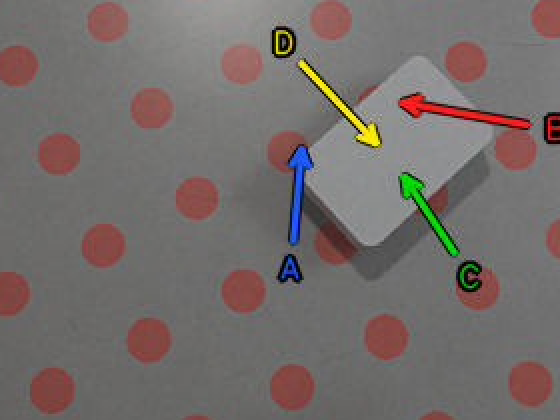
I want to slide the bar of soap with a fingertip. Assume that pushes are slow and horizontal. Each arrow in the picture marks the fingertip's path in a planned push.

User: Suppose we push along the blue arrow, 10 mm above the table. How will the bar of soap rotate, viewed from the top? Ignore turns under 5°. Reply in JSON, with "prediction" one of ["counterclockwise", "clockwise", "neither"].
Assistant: {"prediction": "clockwise"}
